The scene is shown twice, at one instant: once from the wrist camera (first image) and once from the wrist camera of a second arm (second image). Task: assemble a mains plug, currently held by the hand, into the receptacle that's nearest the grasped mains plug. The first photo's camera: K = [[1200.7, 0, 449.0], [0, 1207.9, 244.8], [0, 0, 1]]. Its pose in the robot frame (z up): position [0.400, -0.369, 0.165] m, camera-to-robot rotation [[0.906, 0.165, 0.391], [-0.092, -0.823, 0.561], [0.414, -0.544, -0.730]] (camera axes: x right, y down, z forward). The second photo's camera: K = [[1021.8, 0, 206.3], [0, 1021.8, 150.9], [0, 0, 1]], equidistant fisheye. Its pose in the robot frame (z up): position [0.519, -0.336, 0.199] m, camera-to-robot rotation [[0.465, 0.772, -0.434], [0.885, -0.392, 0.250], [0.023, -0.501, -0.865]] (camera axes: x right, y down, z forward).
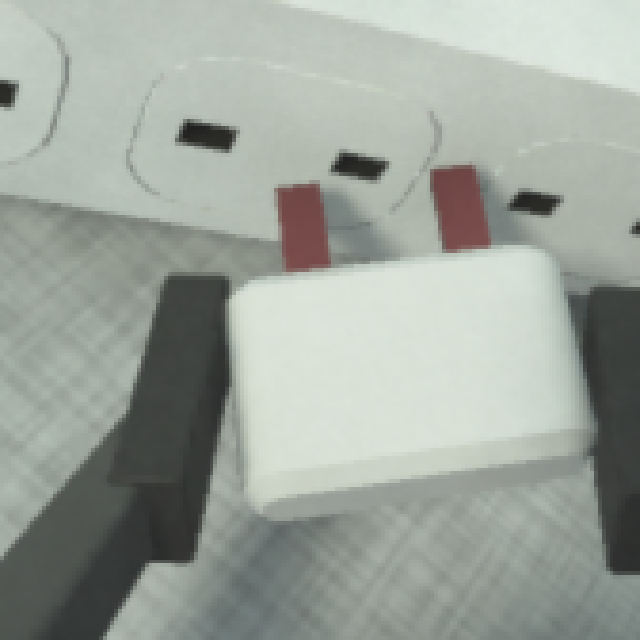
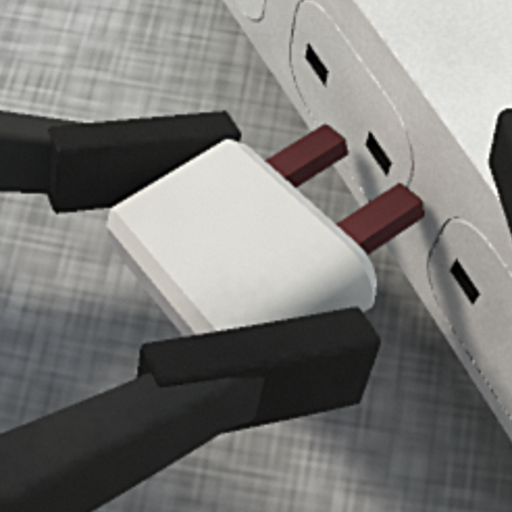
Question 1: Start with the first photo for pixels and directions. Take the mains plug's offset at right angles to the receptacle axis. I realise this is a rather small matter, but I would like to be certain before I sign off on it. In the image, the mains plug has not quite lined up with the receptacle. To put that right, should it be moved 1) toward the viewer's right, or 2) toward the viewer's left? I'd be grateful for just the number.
2
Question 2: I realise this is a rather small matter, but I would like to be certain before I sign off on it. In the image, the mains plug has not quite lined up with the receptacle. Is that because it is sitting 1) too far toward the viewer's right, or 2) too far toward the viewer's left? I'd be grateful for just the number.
1
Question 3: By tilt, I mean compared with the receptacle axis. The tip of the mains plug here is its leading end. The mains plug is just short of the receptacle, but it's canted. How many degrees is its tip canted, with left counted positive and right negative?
+4.7°
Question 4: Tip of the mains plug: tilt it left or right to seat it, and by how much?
Right by 4.7°
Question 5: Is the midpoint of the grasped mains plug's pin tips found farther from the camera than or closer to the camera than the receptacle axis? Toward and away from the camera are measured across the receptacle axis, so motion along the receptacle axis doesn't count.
farther
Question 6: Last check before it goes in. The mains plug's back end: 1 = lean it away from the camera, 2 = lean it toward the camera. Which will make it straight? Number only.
2
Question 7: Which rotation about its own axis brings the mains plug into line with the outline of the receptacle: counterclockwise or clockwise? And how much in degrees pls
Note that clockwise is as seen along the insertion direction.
22.8 deg clockwise
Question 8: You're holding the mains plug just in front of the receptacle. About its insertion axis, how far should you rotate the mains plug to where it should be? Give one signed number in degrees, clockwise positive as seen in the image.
+22.8°
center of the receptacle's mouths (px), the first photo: [285, 152]
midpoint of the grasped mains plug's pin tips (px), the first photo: [375, 180]
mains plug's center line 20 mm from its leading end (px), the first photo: [396, 306]
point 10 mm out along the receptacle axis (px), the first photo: [286, 210]
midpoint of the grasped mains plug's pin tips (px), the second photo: [374, 166]
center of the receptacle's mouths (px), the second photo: [346, 108]
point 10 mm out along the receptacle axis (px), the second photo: [300, 128]
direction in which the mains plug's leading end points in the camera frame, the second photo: [0.83, -0.50, 0.25]
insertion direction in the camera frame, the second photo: [0.89, -0.39, 0.25]
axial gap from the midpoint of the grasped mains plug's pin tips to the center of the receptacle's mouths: 2.2 mm
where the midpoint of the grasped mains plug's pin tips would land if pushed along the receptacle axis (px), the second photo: [385, 161]
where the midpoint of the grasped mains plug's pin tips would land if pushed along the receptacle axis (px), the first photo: [374, 168]
